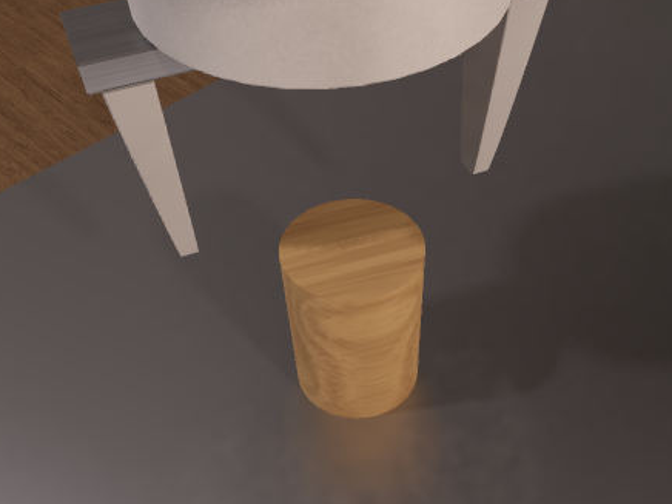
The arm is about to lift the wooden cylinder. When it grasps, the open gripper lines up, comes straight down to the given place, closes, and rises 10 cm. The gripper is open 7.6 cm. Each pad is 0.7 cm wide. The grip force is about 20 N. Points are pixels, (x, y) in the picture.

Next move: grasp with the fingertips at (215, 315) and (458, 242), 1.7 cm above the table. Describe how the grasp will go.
It slips out as the fingers close.
